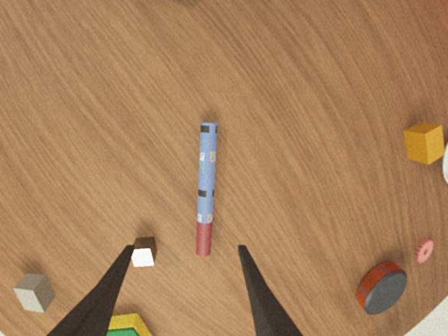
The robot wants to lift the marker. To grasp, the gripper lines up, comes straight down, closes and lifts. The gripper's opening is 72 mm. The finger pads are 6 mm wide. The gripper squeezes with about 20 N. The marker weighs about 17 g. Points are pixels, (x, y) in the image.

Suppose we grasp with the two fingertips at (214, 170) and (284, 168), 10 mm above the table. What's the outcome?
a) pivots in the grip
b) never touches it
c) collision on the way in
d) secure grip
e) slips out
c
